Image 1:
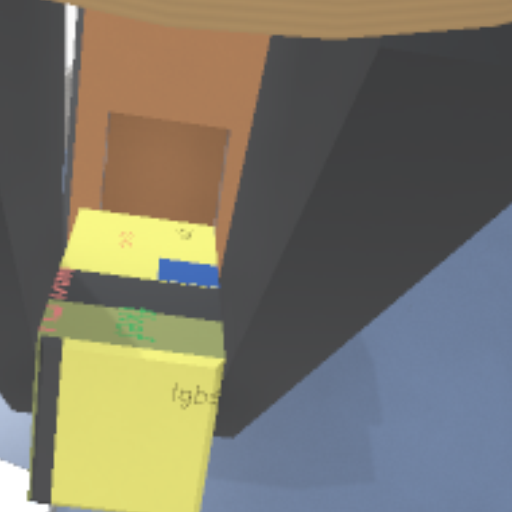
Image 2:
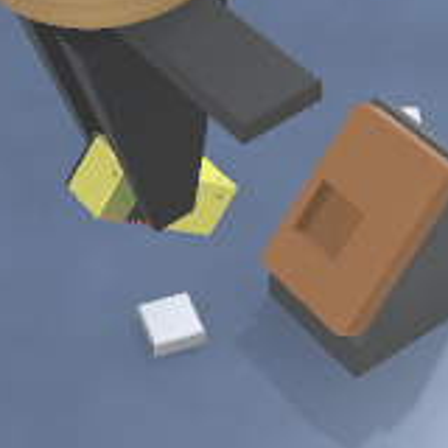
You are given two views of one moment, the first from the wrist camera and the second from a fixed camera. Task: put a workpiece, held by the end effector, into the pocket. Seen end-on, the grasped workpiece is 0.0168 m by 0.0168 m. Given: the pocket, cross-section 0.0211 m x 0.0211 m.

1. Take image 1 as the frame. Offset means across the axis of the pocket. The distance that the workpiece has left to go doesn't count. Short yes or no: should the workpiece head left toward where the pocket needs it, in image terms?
No

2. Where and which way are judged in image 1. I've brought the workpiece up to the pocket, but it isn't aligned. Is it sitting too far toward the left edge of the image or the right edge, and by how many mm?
The left edge, 2 mm

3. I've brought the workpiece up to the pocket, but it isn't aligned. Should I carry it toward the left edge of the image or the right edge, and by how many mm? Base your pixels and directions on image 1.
The right edge, 2 mm

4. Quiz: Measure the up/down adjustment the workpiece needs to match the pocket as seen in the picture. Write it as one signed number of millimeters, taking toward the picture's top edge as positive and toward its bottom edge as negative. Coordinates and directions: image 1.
-1 mm

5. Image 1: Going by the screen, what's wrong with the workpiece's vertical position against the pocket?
It's high

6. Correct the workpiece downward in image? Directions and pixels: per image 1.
Yes
